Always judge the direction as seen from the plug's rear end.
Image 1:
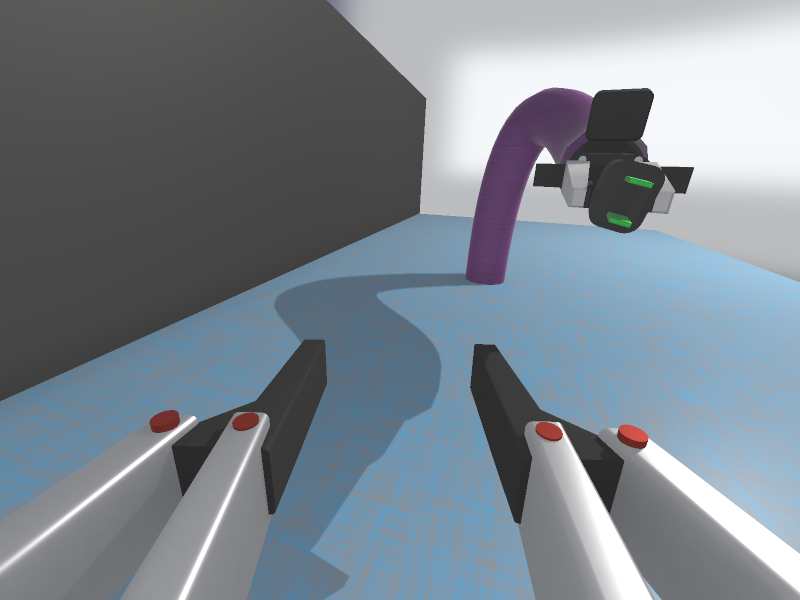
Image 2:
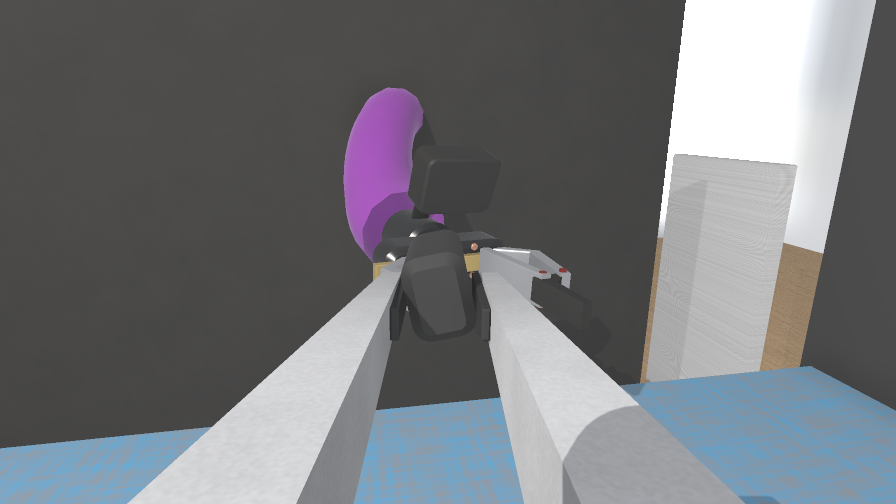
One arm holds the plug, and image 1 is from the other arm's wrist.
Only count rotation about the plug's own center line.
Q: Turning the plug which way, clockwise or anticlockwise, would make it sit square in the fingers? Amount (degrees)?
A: clockwise, 13°
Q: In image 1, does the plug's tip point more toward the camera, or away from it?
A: toward
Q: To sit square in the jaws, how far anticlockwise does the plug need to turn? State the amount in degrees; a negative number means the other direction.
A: -13
